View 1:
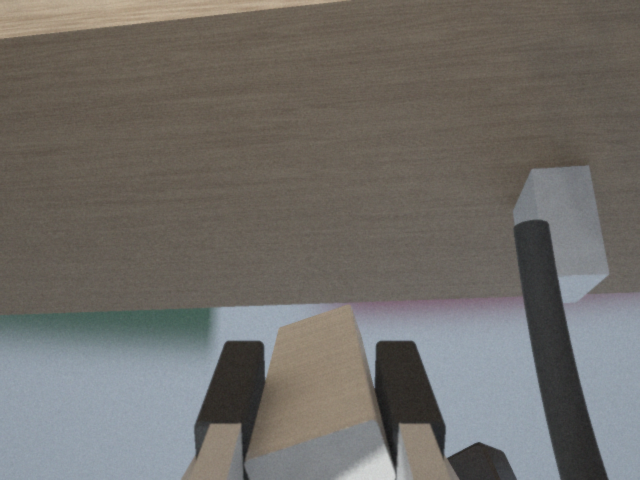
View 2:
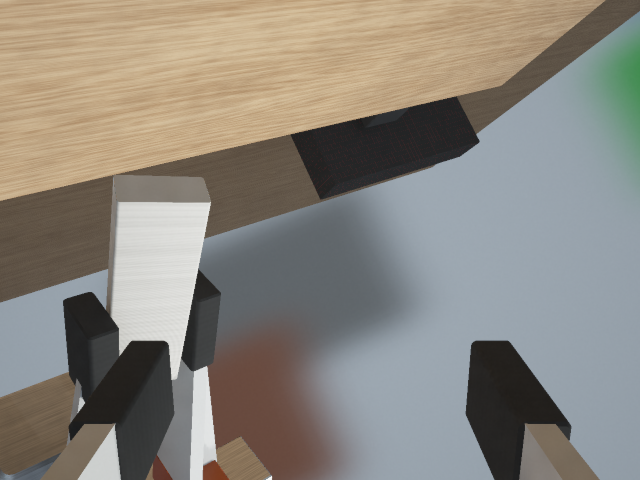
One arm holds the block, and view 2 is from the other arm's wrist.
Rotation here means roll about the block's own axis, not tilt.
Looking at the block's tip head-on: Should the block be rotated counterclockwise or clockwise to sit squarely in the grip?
counterclockwise

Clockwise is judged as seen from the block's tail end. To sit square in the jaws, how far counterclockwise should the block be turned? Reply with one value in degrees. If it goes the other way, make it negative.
-19

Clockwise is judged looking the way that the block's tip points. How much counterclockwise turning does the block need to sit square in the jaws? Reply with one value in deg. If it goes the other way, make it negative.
-19

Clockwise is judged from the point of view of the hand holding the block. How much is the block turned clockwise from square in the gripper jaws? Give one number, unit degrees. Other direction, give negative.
-19

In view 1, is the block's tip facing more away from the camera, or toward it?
away
